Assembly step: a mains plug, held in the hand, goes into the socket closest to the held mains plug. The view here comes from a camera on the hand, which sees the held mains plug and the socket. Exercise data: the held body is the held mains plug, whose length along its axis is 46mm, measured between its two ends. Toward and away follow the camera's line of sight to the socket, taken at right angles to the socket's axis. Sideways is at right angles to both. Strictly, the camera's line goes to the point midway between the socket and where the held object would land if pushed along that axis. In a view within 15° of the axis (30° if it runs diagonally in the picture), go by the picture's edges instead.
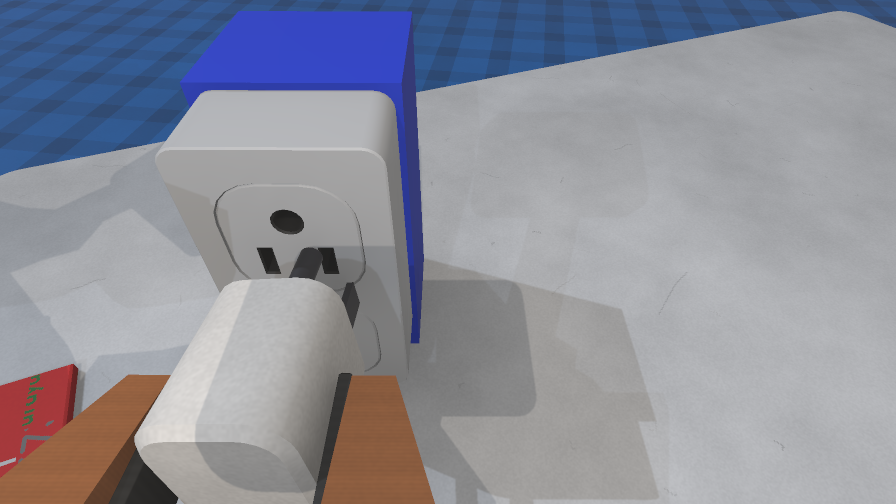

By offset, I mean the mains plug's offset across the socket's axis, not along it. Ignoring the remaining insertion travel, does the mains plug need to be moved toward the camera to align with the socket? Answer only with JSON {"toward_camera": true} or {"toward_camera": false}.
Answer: {"toward_camera": true}
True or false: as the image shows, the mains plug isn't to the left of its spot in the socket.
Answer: True
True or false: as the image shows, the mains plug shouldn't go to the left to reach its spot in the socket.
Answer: False
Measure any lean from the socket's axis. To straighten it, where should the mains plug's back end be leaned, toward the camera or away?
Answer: It should be leaned away from the camera.
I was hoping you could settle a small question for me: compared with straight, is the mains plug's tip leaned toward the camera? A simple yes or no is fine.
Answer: No
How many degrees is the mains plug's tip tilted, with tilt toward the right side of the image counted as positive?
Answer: 5°
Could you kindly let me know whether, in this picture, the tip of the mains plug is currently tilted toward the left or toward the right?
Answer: The tip is tilted toward the right.
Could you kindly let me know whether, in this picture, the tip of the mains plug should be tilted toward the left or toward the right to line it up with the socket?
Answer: The tip should be tilted toward the left.
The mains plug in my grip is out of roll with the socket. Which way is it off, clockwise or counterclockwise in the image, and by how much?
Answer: Counterclockwise, by 7°.
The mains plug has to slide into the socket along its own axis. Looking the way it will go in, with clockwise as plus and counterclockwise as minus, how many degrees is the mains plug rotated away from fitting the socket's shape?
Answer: -7°
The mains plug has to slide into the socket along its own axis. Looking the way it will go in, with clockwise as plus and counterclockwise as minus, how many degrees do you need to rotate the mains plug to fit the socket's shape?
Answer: +7°
